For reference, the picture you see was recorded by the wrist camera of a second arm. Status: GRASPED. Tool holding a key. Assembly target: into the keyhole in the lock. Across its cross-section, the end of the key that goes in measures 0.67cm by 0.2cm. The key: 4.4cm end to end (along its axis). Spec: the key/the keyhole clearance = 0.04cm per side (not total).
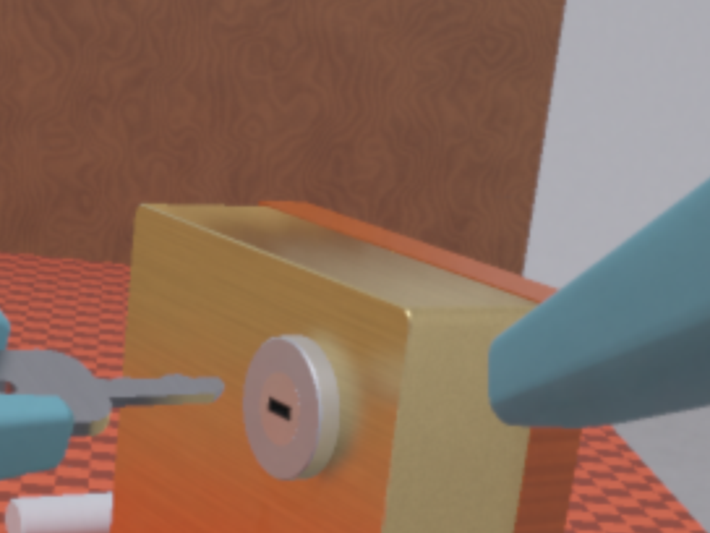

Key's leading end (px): [220, 386]
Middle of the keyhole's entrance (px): [279, 408]
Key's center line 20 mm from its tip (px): [116, 390]
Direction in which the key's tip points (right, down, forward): [0.82, -0.11, 0.55]

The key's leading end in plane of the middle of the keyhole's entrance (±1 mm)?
No
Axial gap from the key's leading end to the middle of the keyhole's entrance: 10.7 mm
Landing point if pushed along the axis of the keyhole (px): [273, 384]

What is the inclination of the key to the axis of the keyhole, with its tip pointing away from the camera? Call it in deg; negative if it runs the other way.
0

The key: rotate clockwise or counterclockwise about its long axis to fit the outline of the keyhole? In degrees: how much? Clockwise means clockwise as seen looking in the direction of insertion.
Unclear from this view: probably between 5 deg counterclockwise and 34 deg counterclockwise. I'd look again from closer, or from another side.

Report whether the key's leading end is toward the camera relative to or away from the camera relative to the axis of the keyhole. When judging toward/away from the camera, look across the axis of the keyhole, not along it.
Away
